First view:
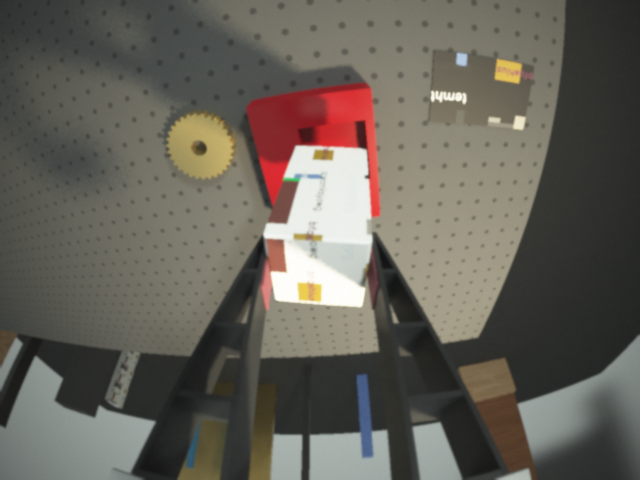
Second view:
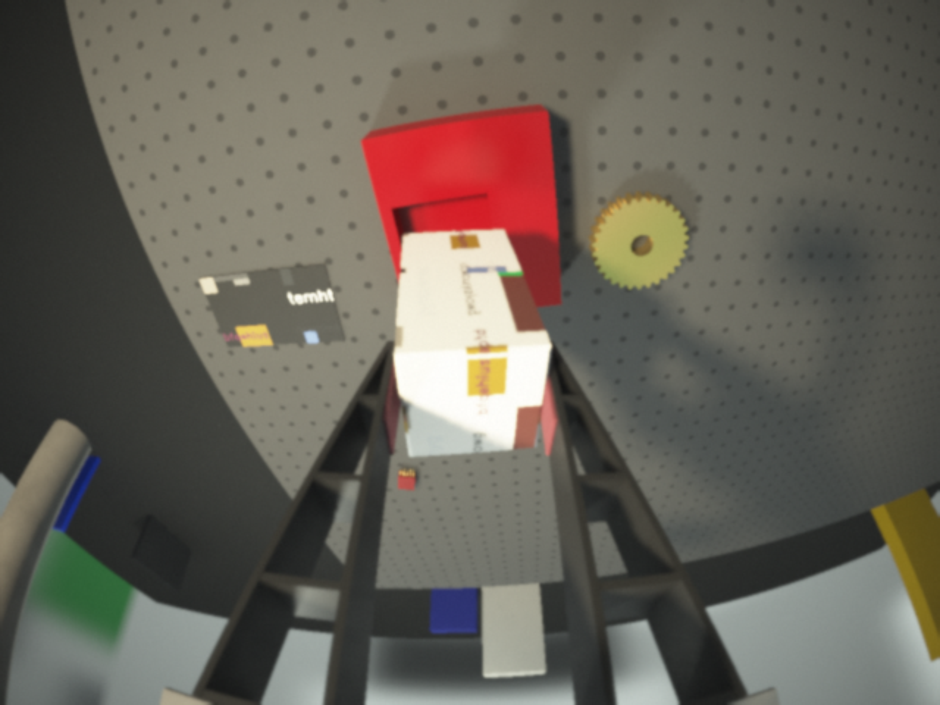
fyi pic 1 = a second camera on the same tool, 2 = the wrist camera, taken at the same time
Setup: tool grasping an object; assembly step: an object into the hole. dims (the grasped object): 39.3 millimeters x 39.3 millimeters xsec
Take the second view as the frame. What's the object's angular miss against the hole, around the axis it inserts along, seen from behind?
8.8 degrees clockwise
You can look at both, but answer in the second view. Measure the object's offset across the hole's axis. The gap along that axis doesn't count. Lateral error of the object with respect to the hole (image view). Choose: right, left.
Right
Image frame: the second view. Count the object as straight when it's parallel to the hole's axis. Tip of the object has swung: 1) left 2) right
1
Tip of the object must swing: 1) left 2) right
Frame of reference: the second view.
2
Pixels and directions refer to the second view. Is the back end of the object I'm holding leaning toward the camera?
Yes.
